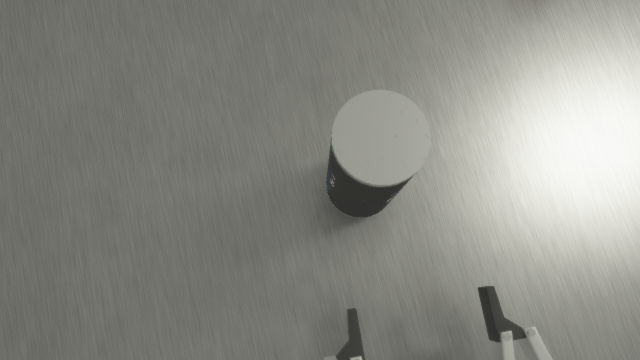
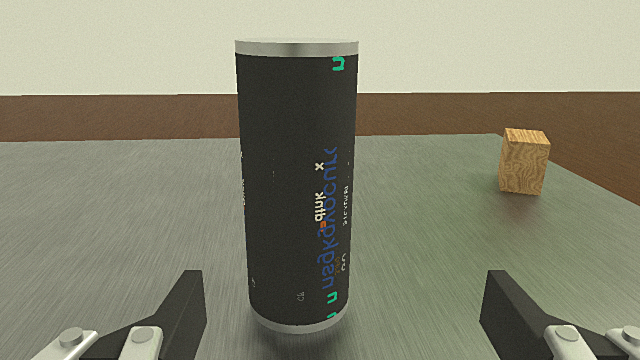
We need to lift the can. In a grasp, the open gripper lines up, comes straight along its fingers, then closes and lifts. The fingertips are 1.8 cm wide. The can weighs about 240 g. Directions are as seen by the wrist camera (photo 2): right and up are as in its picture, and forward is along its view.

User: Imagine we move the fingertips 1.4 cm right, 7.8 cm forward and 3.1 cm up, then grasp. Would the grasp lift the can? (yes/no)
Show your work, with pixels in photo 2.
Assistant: Open fingertips: [278, 186] and [448, 187]
Their height above the table: 6.8 cm
Way in: a finger hits the can at [274, 183].
Answer: no

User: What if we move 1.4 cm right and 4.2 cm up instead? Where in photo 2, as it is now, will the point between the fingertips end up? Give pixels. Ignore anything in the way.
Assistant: [394, 152]

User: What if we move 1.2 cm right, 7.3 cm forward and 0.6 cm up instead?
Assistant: [362, 241]

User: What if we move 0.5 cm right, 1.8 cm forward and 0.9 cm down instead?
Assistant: [356, 308]

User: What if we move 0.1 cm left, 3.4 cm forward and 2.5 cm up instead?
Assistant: [337, 205]
